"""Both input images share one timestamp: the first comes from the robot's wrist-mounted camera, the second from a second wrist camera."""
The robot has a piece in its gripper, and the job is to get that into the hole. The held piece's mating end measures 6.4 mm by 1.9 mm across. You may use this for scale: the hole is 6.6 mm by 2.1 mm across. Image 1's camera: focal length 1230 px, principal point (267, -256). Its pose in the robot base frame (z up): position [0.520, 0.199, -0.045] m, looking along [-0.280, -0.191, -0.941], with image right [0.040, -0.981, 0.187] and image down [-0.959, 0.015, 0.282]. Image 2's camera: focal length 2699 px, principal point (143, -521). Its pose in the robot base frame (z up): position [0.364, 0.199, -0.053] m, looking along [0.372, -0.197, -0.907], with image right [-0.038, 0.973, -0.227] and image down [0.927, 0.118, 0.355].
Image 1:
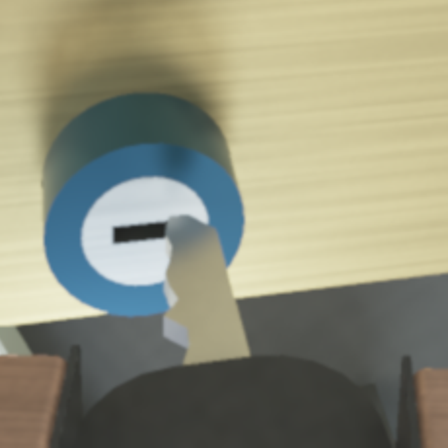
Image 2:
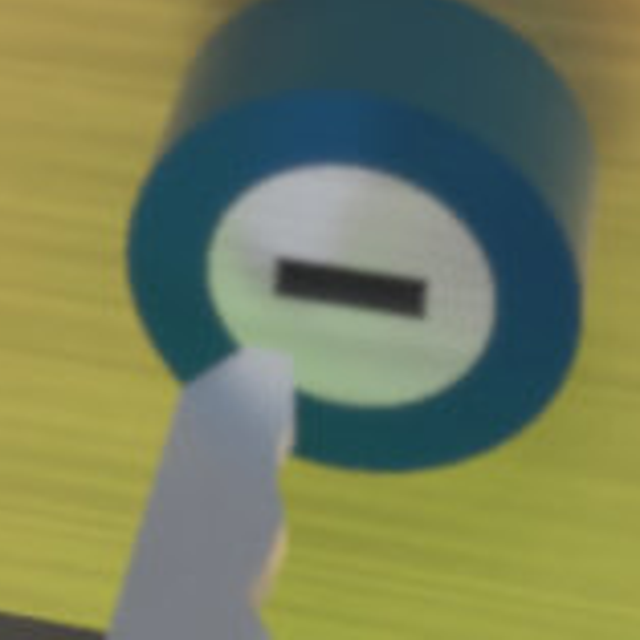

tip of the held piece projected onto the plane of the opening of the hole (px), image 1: (175, 205)
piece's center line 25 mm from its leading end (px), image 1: (219, 408)
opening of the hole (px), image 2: (350, 287)
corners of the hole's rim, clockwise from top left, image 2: (275, 254), (427, 279), (425, 319), (273, 295)
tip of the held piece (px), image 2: (269, 367)
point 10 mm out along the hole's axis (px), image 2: (310, 444)
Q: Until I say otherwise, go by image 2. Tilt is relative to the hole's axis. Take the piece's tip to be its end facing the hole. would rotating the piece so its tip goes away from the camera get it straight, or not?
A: yes
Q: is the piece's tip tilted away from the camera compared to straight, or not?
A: no
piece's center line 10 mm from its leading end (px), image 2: (220, 550)
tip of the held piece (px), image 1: (178, 223)
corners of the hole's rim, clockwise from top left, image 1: (111, 226), (179, 218), (179, 237), (112, 244)
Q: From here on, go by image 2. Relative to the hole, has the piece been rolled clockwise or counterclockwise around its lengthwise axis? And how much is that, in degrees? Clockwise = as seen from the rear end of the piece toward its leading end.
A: 0°
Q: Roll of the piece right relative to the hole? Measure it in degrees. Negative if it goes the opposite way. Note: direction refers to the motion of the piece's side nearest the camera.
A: 0
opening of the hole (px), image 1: (145, 231)
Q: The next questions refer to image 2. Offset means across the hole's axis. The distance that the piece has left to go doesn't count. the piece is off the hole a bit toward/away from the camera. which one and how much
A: away, 3.1 mm
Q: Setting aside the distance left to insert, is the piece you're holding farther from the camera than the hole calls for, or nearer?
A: Farther
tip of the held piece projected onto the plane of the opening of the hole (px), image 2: (280, 325)
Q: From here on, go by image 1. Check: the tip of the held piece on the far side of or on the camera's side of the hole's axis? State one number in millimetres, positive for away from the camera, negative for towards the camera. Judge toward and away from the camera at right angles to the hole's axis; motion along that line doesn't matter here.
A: -2.2
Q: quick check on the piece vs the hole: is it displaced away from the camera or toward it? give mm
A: toward the camera, 2.2 mm
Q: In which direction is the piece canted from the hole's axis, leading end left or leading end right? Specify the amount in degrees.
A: left, 1°
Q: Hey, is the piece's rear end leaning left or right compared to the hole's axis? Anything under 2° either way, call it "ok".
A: ok
